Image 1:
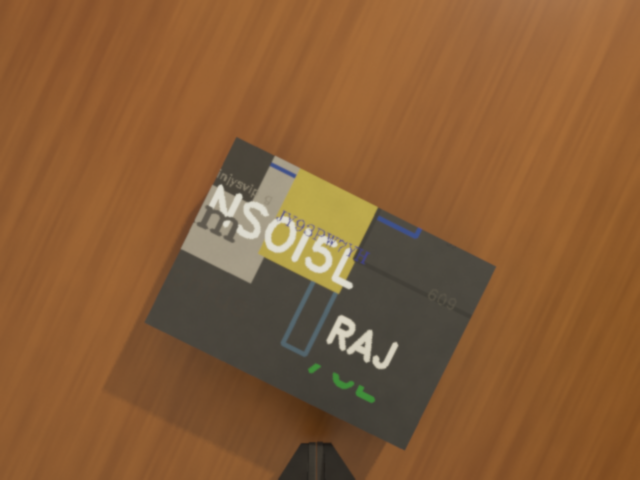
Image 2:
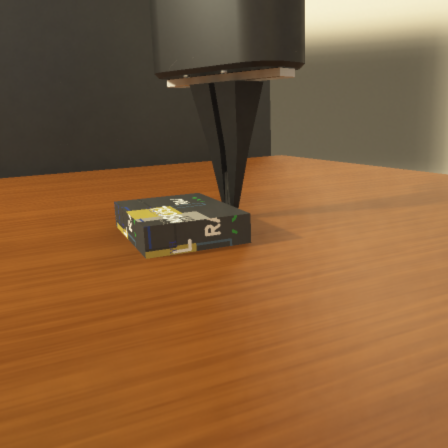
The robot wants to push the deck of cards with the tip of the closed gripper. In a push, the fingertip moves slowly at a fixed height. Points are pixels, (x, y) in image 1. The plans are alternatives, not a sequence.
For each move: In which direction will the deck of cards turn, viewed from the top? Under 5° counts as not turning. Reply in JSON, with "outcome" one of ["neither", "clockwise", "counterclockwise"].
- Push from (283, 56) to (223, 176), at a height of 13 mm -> {"outcome": "counterclockwise"}
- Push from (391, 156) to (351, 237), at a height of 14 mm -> {"outcome": "neither"}
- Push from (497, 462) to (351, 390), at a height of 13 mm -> {"outcome": "clockwise"}
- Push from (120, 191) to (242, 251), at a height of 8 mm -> {"outcome": "neither"}
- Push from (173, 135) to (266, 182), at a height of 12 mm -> {"outcome": "clockwise"}
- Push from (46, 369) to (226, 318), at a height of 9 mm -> {"outcome": "clockwise"}
